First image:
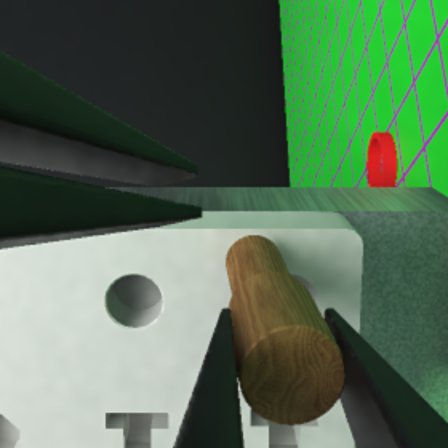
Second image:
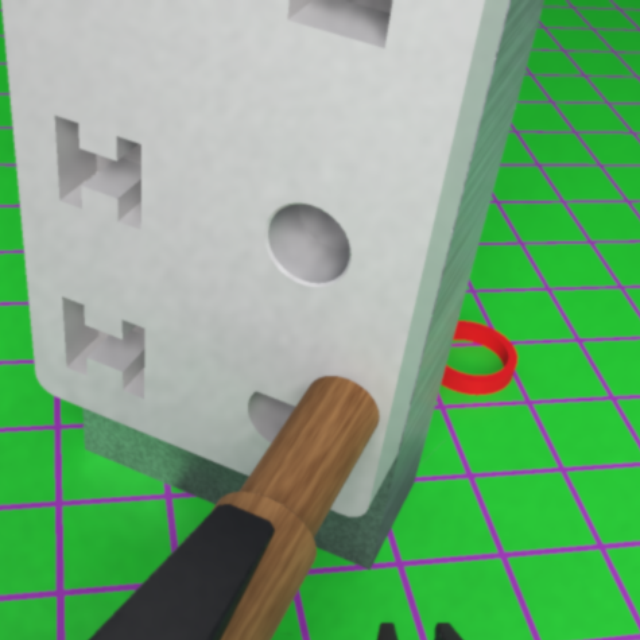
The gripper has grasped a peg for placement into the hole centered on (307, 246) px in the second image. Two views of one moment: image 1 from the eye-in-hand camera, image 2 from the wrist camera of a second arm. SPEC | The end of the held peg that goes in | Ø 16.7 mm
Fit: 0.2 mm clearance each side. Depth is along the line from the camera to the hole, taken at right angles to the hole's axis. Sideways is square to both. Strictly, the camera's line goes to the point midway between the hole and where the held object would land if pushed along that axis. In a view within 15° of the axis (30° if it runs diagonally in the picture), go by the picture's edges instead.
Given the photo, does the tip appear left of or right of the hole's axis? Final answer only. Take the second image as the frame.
right
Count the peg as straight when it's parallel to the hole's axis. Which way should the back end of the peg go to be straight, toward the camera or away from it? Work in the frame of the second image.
Toward the camera, by 2.4°.
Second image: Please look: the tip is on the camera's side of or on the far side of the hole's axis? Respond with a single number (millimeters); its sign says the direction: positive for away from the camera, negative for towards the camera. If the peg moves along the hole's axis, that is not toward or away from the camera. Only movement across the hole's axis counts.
+28.9
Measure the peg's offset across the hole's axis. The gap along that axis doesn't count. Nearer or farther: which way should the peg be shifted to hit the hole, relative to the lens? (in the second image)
Nearer
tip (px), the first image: (253, 261)
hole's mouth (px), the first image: (134, 302)
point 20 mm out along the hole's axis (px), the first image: (126, 330)
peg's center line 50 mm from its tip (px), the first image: (278, 335)
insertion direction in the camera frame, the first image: [0.00, -0.17, 0.99]
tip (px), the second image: (342, 407)
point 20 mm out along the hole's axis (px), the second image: (261, 300)
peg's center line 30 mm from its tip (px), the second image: (282, 504)
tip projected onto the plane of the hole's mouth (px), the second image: (343, 405)
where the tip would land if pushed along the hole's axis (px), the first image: (253, 261)
